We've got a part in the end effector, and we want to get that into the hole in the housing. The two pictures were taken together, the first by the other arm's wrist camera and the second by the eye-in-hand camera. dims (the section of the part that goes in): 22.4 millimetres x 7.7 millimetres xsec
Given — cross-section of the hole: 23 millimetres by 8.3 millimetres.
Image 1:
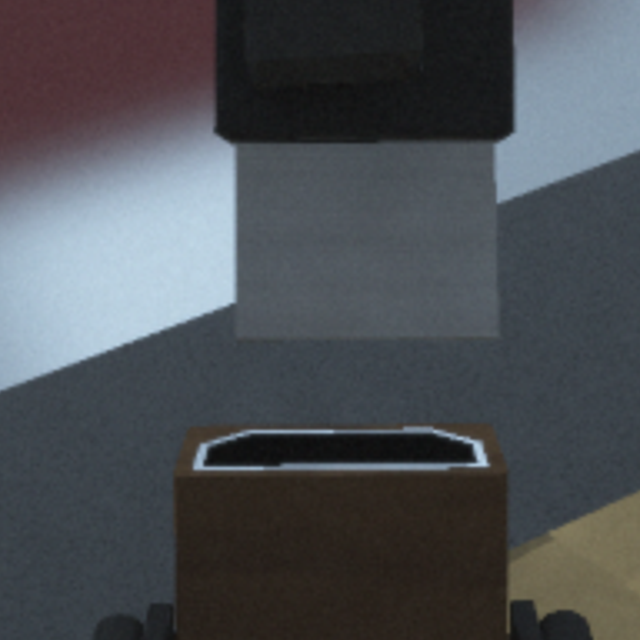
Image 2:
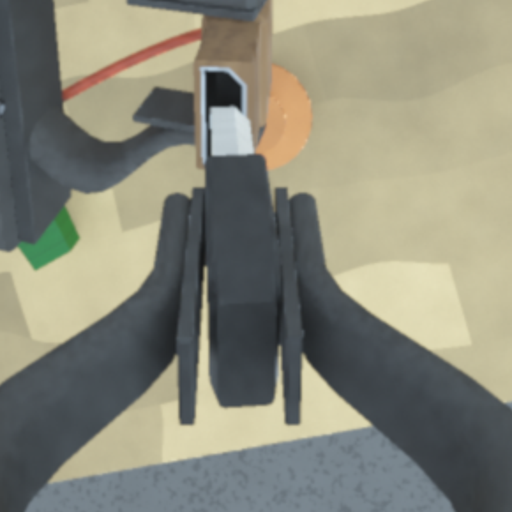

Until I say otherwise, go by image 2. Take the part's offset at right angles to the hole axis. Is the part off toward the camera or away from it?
away

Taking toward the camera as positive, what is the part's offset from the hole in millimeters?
-1.8 mm

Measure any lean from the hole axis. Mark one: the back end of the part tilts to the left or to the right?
right

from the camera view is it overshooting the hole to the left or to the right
to the right

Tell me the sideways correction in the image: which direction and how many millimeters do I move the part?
Left, 2.9 mm
